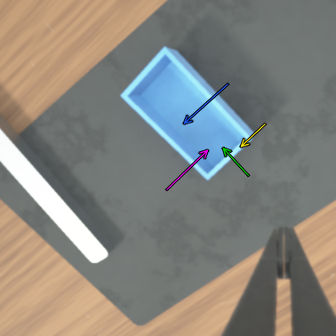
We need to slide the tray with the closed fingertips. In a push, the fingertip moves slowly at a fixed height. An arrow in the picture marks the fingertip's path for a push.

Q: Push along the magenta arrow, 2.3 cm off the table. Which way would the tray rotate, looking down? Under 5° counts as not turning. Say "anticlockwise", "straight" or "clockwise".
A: anticlockwise
